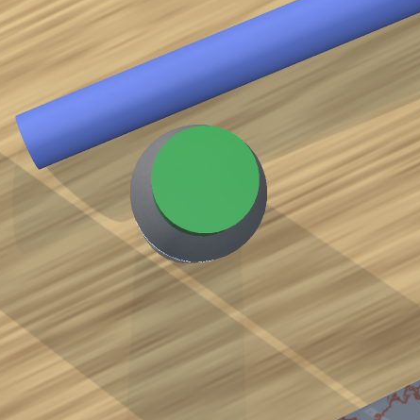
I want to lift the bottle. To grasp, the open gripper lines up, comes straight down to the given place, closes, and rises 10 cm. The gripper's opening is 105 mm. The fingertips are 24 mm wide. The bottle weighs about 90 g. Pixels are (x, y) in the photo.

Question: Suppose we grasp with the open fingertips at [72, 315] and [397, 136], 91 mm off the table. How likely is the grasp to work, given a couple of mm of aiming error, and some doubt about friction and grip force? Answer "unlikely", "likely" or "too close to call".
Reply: too close to call
